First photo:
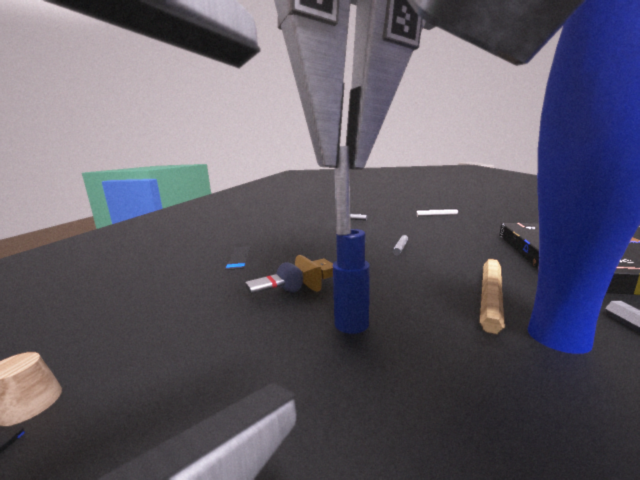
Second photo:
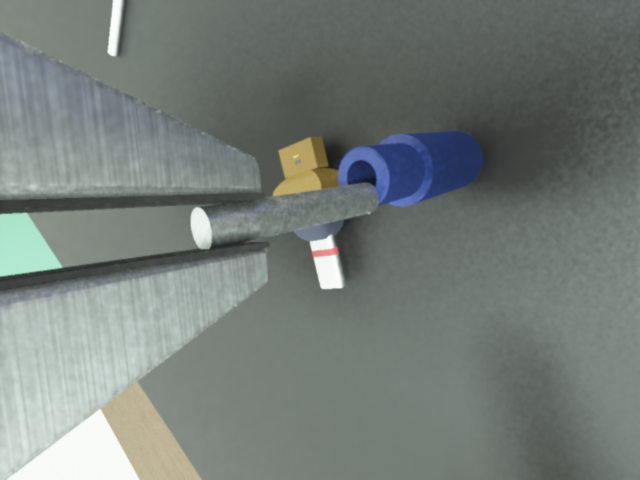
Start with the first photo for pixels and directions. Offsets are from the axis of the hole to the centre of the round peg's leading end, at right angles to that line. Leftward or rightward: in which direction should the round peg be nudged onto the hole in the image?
Rightward
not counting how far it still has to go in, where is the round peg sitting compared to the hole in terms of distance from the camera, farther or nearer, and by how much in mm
nearer, 2.8 mm
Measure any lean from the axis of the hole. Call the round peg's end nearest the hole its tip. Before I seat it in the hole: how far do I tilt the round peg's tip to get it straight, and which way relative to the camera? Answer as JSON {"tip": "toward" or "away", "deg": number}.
{"tip": "away", "deg": 5}
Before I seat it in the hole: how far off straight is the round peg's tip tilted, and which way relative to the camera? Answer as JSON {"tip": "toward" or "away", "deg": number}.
{"tip": "toward", "deg": 5}
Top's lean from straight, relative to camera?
5° away from the camera.
